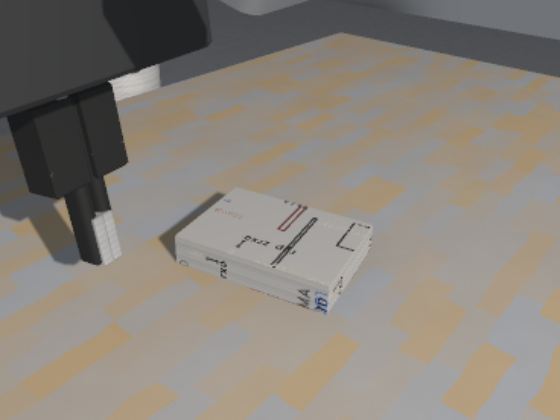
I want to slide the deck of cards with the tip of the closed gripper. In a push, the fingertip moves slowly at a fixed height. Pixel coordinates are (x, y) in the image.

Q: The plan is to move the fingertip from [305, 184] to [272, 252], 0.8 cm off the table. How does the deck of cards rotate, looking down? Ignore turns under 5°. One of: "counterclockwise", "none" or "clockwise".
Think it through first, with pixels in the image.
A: In the image, it goes mostly down.
The center of mass is at [276, 243].
The push's line passes through the center of mass.
Pushing down, through the center of mass, slides it with almost no turn.
Answer: none
